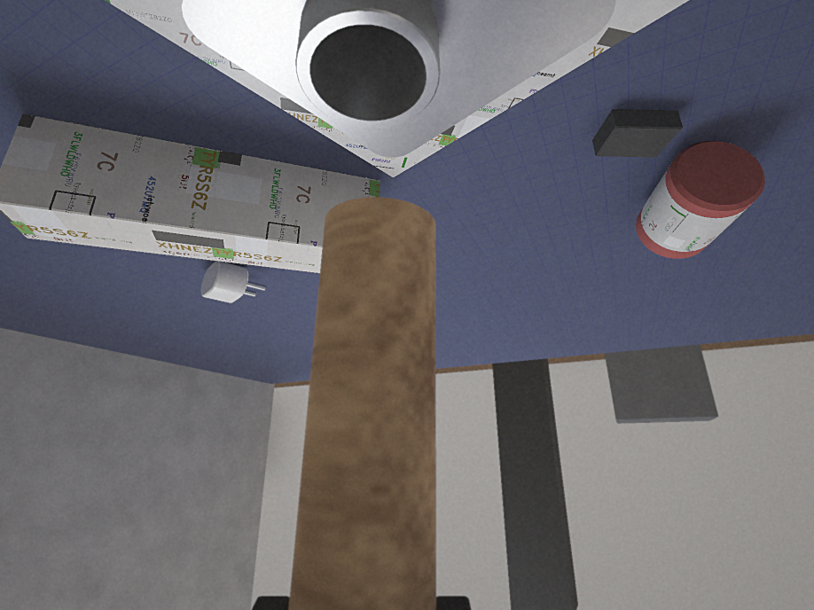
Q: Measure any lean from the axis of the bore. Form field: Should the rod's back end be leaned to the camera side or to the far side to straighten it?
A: The back end should be leaned 2° to the camera side.
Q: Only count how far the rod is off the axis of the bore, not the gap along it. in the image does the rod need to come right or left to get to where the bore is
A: left
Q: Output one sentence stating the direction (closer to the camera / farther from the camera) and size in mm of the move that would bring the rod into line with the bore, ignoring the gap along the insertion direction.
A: Move it 3 mm closer to the camera.
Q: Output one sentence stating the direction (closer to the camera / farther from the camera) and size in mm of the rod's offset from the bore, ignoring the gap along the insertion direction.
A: The rod is 3 mm farther from the camera.
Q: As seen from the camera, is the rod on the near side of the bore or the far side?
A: far
